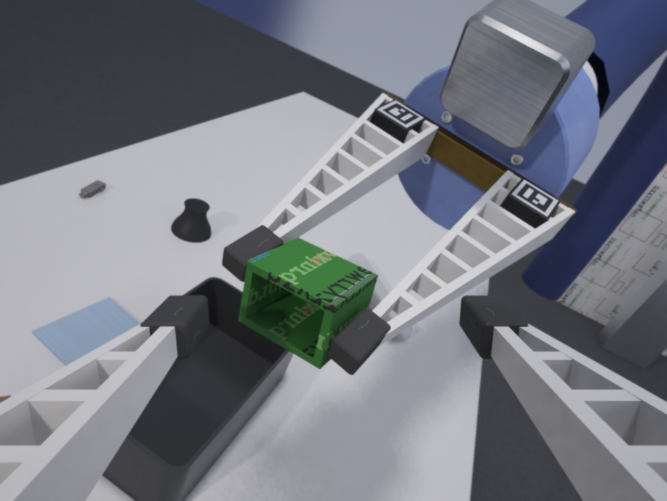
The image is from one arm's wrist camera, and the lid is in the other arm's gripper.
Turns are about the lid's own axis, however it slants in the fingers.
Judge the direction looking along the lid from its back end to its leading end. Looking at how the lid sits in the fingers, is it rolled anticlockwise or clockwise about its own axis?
Clockwise

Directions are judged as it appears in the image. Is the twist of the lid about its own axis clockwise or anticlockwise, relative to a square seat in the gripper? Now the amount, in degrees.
Anticlockwise, 14°
